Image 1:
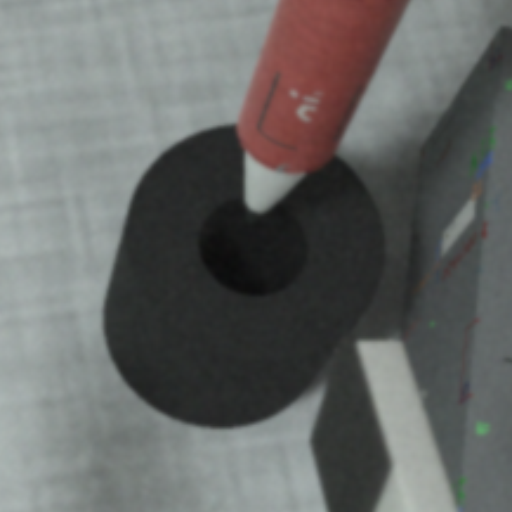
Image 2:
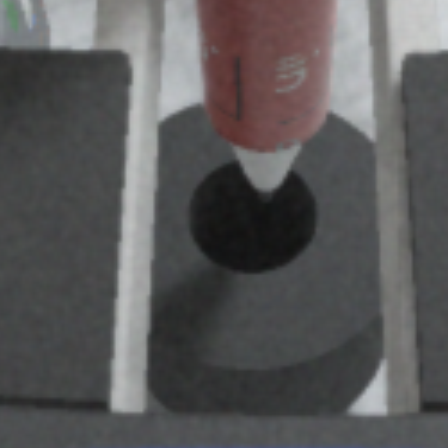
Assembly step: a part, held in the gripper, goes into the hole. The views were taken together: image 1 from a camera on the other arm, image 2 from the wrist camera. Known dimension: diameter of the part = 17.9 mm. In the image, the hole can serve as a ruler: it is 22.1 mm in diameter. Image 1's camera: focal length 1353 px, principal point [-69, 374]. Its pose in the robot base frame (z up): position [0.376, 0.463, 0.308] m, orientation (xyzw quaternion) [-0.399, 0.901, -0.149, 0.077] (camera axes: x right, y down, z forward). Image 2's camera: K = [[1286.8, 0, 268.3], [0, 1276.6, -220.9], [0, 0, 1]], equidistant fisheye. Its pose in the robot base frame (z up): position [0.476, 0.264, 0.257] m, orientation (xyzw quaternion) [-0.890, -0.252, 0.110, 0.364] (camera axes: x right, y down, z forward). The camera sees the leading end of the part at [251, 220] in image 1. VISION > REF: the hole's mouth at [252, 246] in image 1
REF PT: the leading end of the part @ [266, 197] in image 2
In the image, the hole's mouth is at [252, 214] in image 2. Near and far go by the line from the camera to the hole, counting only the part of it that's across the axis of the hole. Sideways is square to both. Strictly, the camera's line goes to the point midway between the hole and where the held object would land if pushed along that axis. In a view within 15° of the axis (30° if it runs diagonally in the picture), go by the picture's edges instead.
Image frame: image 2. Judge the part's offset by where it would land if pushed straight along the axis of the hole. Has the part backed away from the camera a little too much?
No
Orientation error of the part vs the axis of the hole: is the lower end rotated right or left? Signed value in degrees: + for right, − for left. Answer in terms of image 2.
-1
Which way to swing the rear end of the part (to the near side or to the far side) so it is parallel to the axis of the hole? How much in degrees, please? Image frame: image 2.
Far side, 1°
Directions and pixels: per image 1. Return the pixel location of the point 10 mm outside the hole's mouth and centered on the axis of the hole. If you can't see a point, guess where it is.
[263, 224]
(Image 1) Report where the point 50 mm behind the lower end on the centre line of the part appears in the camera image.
[309, 78]
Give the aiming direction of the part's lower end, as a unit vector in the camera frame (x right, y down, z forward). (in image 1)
[0.03, 0.35, 0.94]
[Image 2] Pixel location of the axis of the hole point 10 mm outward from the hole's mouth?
[251, 189]
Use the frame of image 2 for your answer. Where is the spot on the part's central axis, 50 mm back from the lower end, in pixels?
[266, 39]
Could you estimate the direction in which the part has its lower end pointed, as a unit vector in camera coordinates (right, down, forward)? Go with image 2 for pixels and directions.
[0.00, 0.69, 0.73]
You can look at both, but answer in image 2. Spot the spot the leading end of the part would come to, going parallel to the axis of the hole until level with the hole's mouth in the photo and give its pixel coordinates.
[266, 219]
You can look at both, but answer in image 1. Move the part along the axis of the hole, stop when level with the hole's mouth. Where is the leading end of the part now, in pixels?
[242, 239]
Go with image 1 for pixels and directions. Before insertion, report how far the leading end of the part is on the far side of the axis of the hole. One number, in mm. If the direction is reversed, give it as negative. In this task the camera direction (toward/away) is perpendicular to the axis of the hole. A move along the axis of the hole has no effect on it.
0.5
